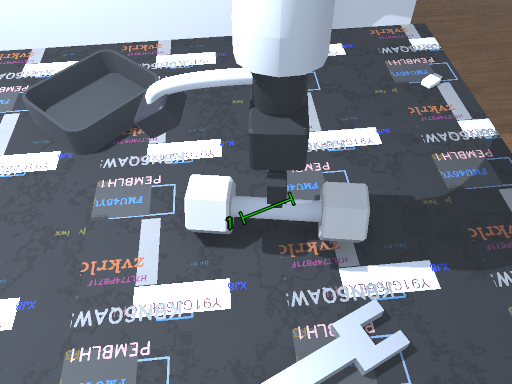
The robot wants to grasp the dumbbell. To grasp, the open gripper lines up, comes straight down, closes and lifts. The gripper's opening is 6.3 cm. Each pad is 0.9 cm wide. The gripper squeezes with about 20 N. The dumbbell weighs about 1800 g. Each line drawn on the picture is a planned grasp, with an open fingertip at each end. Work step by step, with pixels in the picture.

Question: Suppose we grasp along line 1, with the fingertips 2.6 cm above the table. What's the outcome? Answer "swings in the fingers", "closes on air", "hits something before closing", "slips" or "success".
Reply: Open fingertips: (242, 218) and (291, 198)
Way in: a finger hits the dumbbell at (226, 199).
Answer: hits something before closing
